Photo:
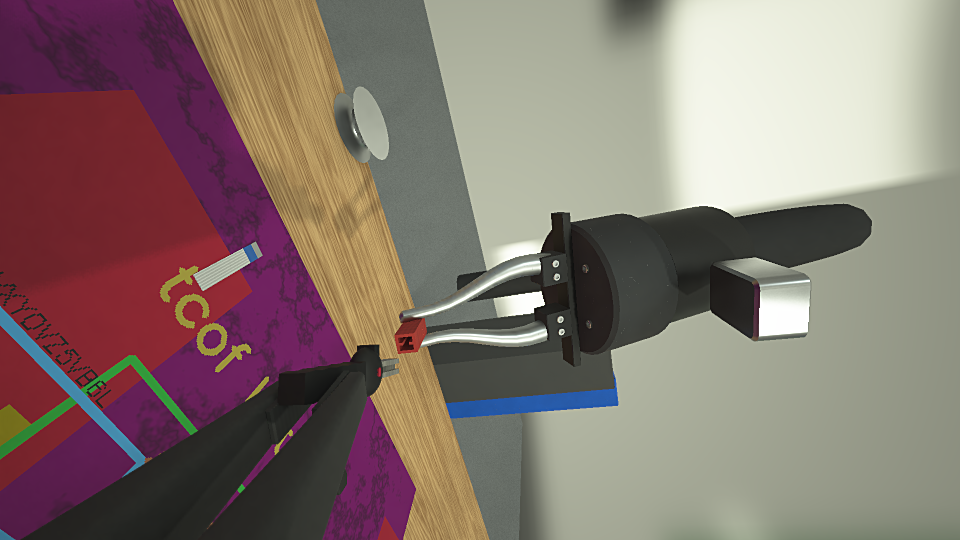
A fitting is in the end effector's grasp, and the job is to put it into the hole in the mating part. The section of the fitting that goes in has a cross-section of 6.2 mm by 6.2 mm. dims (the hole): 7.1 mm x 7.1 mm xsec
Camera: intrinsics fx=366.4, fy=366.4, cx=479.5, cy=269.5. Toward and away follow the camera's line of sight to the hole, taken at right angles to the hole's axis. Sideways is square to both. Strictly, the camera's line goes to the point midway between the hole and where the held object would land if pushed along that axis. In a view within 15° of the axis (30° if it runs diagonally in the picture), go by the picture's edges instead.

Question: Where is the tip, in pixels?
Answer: (392, 365)

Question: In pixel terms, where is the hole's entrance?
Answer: (405, 343)

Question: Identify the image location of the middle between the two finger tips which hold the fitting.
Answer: (329, 384)

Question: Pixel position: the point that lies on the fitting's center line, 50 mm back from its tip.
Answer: (321, 382)

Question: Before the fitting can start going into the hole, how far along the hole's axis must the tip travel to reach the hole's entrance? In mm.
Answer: 24.0 mm

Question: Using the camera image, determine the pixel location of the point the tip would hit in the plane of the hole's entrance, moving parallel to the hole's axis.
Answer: (406, 342)

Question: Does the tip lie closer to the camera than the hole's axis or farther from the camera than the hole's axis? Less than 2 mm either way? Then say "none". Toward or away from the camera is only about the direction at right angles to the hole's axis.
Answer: none

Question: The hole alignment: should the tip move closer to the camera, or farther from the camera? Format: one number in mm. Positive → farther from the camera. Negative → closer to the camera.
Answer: 0.6

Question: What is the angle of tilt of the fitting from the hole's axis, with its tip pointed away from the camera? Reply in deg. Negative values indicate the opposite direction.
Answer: 15

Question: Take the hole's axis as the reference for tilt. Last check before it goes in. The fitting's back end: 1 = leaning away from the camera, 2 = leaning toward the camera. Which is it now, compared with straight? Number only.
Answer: 2

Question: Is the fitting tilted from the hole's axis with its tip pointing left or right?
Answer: right

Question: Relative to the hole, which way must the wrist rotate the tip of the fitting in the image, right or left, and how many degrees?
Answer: Left, 18 degrees

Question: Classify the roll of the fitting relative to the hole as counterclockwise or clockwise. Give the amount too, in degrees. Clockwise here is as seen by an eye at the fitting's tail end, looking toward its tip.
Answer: clockwise, 2°

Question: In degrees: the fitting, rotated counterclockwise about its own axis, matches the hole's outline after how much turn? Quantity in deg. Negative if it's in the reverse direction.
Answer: 2
